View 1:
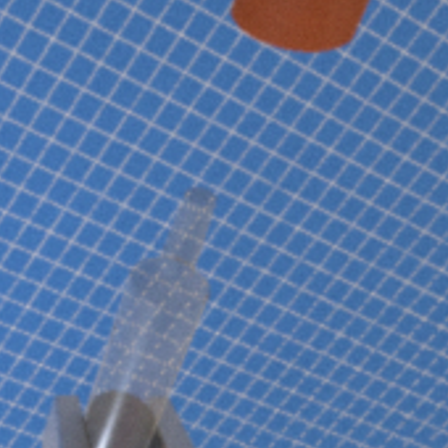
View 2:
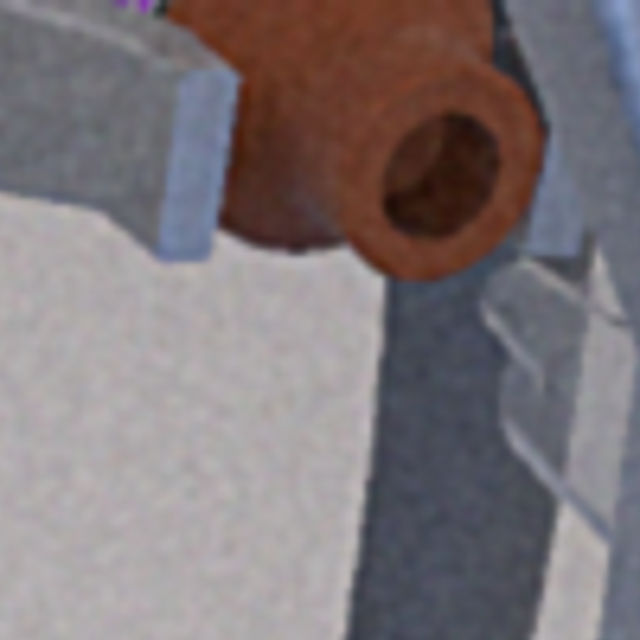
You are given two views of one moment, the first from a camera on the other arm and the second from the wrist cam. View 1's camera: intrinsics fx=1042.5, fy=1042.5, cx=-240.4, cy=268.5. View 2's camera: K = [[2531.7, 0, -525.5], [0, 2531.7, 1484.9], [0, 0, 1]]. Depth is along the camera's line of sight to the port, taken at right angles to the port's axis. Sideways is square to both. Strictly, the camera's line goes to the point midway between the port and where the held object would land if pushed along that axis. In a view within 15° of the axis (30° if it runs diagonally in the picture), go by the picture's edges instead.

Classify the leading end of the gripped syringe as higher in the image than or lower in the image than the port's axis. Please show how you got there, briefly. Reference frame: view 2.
Tip at (515, 295), port at (440, 178)
Gap along the axis ≈ 26.2 mm
Pushed straight in, it lands at (398, 190)
Its miss has a component of 12.4 px toward the bottom of the picture
Scale that way ≈ 16.43 px/mm
Offset = 12.4 / 16.43 = 0.8 mm
Final answer: Lower
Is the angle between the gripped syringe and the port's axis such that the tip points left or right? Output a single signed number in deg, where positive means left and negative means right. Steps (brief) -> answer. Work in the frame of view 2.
Tip at (515, 295)
10 mm back along its center line: (568, 343)
If it were straight, that would be at (568, 343)
The difference has a component of 0.0 px left
At about 17.47 px/mm, that's 0.0 / 17.47 = 0.0 mm
Its back end leans asin(0.0 / 10) = 0° that way
Final answer: 0
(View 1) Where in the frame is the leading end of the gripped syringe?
(201, 196)
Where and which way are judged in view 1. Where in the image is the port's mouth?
(290, 23)
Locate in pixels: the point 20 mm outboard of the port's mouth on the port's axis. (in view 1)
(237, 161)
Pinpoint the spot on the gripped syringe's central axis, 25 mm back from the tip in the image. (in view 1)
(153, 326)
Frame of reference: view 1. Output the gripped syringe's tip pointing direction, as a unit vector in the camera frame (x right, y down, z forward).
[0.00, -0.73, -0.68]
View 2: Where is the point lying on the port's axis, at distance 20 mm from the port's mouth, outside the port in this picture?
(530, 255)
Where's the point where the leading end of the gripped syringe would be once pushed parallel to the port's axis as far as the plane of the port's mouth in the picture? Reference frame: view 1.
(265, 20)
